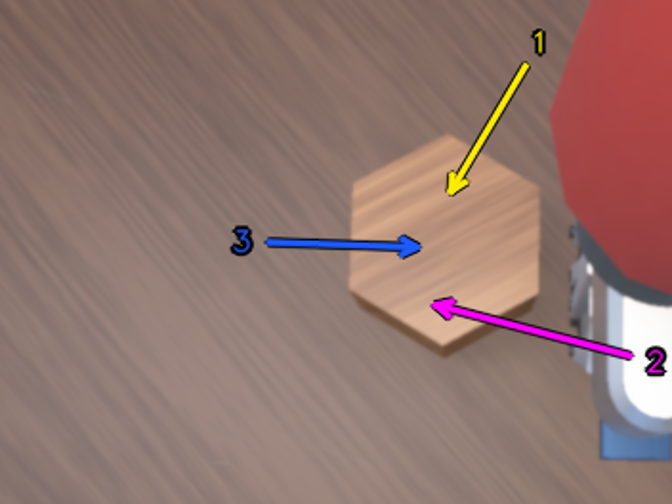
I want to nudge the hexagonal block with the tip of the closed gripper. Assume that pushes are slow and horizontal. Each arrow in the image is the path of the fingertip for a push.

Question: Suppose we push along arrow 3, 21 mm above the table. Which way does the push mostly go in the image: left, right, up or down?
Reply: right

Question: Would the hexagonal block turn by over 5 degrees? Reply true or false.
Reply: false
